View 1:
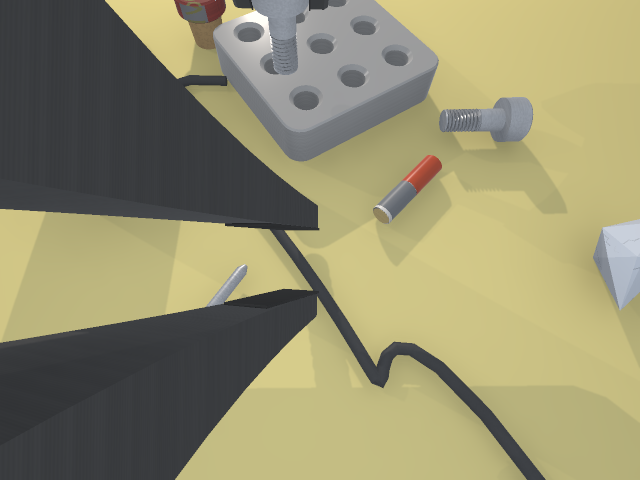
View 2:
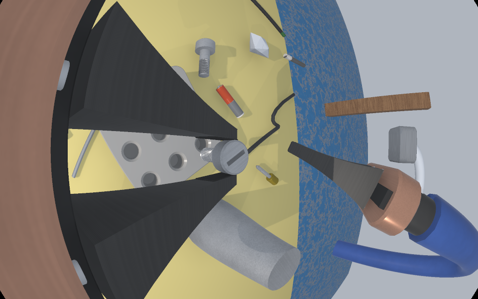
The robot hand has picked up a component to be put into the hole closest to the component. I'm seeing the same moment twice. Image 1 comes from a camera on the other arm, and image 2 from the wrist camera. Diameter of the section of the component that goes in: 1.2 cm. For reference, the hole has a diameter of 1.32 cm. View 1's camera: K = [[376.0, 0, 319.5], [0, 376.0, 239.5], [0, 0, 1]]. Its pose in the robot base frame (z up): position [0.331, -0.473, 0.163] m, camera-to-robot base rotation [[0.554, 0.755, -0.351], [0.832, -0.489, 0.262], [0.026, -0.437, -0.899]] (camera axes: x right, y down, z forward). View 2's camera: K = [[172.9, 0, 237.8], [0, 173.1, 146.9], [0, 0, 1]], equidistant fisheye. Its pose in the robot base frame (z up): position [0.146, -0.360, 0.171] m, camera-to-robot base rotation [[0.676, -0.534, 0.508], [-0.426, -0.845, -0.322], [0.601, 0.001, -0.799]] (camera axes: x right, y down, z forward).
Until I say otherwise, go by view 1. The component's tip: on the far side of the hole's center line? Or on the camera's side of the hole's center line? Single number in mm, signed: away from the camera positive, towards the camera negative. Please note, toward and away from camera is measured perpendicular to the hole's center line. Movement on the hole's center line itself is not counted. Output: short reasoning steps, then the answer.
View 1: tip at (285, 67), hole at (306, 97)
View 2: tip at (206, 154), hole at (203, 143)
Let g be the gap along the axis, d the offset away from view 1's camera, and s the offset to the right in view 1
s ≈ -9.3 mm
In view 1 it looks 13.4 mm out along the axis: 0.73 g + 0.69 d + 0.02 s = 13.4
In view 2 it looks 2.2 mm out along the axis: 0.43 g - 0.9 d + 0.02 s = 2.2
Solving: g = 14.5 mm, d = 4.3 mm
Final answer: +4.3
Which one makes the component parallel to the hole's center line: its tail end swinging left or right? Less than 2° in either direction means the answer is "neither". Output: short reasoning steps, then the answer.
Tip at (285, 67)
30 mm back along its center line: (280, 3)
If it were straight, that would be at (281, 3)
The difference has a component of 0.9 px left
At about 2.5 px/mm, that's 0.9 / 2.5 = 0.4 mm
Its tail end leans asin(0.4 / 30) = 1° that way, so its tip points right
Final answer: neither
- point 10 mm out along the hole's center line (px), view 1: (305, 81)
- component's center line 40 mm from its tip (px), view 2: (233, 157)
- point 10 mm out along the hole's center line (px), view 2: (207, 143)
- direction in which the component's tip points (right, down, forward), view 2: [-0.60, -0.01, 0.80]
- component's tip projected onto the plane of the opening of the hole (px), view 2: (199, 153)
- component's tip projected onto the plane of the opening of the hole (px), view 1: (287, 91)
